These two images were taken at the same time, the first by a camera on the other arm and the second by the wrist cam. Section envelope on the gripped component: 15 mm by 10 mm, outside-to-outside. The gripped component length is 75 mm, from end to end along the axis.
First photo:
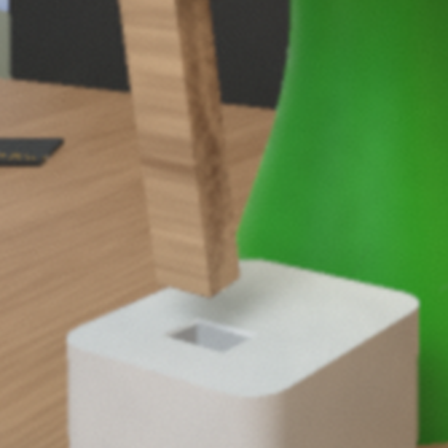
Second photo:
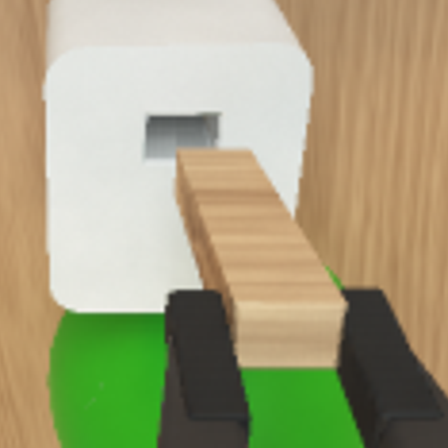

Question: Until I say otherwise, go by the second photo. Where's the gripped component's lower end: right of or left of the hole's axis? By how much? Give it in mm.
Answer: Right, 4.2 mm
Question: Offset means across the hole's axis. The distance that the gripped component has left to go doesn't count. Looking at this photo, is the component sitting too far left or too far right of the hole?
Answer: It's sitting too far right.
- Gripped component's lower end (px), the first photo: (199, 282)
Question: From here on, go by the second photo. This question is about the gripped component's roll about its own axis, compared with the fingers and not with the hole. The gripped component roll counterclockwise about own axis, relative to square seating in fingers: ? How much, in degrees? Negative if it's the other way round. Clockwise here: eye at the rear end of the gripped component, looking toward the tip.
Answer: -1
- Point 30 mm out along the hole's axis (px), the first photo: (209, 196)
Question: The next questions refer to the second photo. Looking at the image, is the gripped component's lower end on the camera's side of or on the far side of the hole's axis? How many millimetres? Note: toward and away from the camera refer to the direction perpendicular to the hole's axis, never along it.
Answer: Far side, 4.5 mm
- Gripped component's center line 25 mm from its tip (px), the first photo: (185, 175)
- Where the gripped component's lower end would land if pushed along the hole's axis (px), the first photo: (199, 324)
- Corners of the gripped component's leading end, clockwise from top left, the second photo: (179, 151), (246, 151), (243, 192), (177, 192)
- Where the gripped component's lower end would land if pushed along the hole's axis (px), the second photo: (205, 151)
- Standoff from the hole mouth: 9.4 mm
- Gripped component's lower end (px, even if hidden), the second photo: (211, 171)
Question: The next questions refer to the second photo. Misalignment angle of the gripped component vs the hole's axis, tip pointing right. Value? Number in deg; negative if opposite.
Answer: -3
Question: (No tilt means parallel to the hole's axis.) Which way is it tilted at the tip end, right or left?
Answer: left
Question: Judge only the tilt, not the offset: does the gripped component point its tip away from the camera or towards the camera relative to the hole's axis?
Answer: Away
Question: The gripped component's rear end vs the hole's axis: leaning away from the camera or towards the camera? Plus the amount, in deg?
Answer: Towards, 9 degrees
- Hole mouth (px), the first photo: (209, 334)
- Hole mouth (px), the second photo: (181, 139)
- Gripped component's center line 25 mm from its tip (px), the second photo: (230, 212)
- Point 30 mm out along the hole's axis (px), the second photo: (198, 207)
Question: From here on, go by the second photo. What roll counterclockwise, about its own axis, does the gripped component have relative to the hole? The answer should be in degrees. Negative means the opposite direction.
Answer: -1
